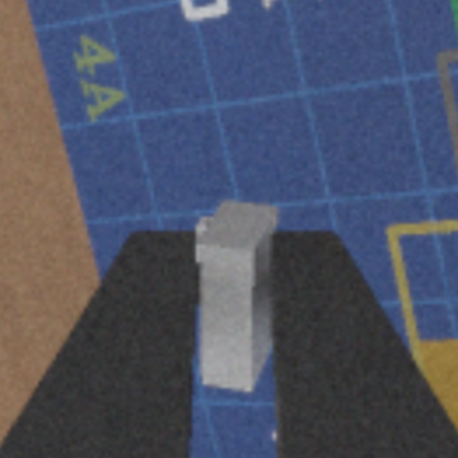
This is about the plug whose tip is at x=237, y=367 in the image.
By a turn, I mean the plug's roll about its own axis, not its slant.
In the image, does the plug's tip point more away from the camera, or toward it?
away
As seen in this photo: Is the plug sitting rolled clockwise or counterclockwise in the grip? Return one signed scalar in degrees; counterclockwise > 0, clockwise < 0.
-15
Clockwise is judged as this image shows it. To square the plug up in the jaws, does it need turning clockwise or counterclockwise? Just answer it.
counterclockwise
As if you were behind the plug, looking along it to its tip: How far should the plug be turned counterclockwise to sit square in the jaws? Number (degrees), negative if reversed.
15
